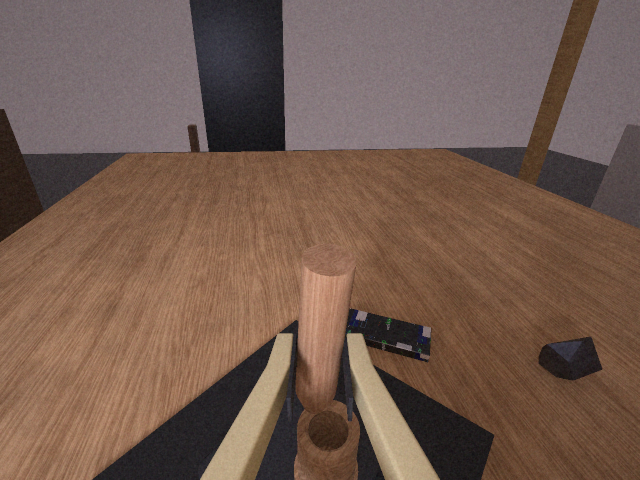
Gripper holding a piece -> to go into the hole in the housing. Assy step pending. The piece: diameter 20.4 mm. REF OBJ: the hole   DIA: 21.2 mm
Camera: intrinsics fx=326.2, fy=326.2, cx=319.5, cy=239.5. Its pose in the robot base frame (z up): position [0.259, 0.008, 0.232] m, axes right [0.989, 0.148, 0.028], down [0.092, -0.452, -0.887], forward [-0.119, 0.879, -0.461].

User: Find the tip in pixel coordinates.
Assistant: (314,402)

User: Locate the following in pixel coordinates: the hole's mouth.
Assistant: (328,427)

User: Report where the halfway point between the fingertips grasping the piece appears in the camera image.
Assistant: (320,344)

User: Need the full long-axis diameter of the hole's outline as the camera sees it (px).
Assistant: 41

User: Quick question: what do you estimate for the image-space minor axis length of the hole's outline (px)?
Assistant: 39

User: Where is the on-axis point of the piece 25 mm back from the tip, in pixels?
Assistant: (317,372)

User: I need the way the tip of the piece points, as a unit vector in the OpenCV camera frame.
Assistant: [-0.07, 0.84, 0.53]

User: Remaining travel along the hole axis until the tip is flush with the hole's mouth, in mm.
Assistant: 12 mm

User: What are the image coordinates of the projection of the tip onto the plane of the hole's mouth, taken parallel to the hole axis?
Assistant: (313,416)

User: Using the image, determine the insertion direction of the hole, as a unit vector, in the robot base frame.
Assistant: [0.00, 0.00, -1.00]

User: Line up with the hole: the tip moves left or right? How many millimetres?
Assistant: 8 mm right

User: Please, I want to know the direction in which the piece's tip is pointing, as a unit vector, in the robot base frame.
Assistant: [-0.05, 0.08, -1.00]

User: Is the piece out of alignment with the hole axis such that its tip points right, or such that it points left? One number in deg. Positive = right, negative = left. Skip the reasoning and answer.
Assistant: -3

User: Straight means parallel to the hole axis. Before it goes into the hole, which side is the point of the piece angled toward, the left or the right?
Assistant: It's angled toward the left.

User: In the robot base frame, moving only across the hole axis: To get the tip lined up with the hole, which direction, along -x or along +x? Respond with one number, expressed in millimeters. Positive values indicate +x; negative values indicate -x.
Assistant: 9

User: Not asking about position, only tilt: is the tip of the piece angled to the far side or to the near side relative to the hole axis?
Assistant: Far side

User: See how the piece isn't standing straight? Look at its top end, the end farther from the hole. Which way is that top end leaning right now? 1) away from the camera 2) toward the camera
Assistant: 2

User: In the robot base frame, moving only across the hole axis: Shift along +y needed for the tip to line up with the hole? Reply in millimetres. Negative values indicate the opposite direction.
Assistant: -4

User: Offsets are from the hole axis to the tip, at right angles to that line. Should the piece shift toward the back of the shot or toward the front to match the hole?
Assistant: Toward the front

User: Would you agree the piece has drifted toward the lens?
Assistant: No
